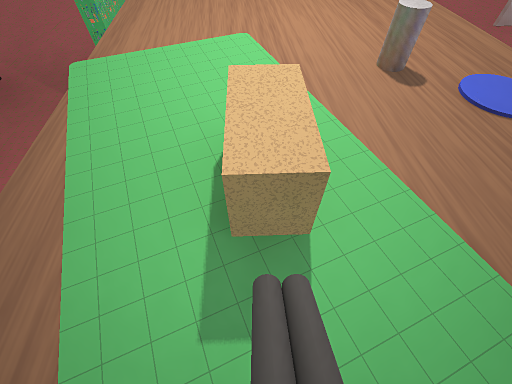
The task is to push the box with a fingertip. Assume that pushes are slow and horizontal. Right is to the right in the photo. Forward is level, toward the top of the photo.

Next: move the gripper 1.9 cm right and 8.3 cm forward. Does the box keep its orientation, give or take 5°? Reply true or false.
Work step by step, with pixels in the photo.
The push goes from [280, 290] to [302, 151].
In the photo, it goes mostly up.
The center of mass is at [267, 145]. Projected to the push's height, it's at [268, 119].
The push's line passes right of the center of mass.
Pushing up, right of the center of mass, turns it counterclockwise.
Answer: false
